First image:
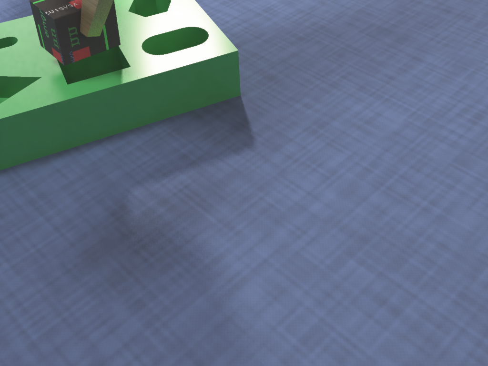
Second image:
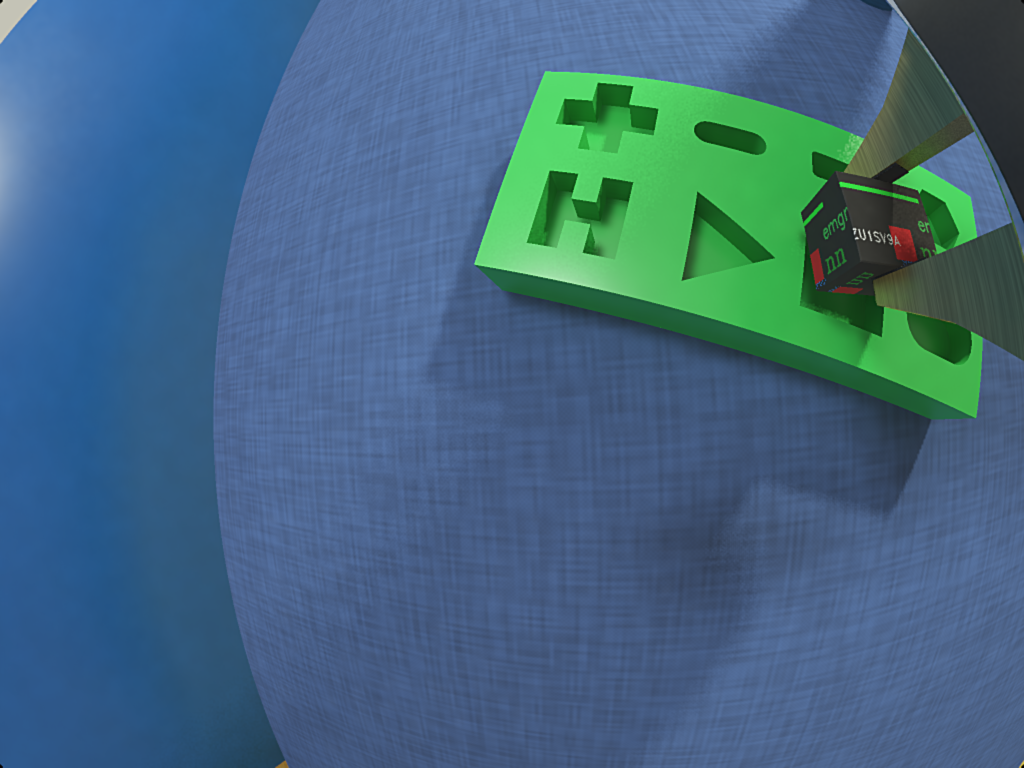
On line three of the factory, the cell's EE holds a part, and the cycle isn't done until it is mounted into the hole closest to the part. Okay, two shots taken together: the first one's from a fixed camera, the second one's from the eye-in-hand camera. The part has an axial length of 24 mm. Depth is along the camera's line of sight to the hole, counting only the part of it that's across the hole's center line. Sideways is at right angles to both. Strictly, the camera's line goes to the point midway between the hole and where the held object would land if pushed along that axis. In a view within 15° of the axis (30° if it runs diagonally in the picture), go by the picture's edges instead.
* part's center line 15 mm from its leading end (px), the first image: [75, 17]
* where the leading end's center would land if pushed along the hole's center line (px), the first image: [84, 59]
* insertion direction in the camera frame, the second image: [0.30, 0.09, 0.95]
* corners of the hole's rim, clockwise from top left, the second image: [805, 232], [885, 264], [881, 337], [799, 305]
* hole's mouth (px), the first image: [93, 62]
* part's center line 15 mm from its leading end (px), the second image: [876, 235]
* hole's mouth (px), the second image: [846, 283]
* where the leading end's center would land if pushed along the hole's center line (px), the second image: [839, 264]
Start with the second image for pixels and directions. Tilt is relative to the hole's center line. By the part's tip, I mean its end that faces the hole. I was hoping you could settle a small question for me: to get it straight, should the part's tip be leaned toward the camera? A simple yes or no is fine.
No
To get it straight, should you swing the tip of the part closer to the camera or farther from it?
farther
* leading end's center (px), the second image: [849, 255]
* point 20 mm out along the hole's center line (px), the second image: [877, 260]
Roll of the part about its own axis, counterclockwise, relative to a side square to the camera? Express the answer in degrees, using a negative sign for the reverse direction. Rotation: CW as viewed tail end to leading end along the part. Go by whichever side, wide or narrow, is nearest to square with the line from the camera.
-30
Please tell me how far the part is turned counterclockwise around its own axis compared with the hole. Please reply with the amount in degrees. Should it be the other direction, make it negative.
+17
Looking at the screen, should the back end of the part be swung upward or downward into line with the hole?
upward
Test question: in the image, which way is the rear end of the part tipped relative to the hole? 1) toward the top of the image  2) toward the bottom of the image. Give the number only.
2
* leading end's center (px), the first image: [80, 45]
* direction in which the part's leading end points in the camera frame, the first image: [-0.01, 0.73, 0.68]
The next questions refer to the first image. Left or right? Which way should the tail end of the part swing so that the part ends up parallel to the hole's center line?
left
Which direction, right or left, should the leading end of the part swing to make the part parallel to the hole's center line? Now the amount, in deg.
4 degrees right
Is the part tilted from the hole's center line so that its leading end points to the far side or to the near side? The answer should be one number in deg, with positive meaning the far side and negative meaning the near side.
-1
